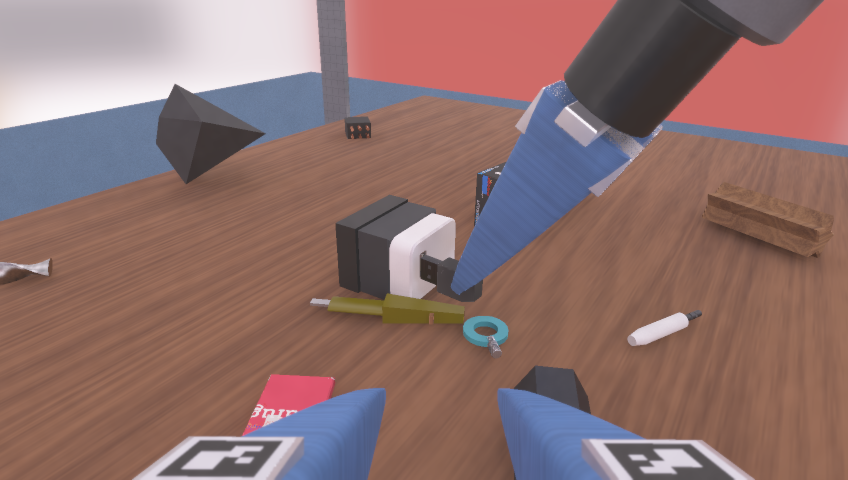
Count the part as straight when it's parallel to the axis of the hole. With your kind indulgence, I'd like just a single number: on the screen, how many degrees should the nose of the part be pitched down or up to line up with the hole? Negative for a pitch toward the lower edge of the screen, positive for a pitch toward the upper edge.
-3°
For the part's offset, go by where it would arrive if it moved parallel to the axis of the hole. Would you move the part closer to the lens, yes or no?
No
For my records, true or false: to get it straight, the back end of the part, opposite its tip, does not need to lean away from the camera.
False
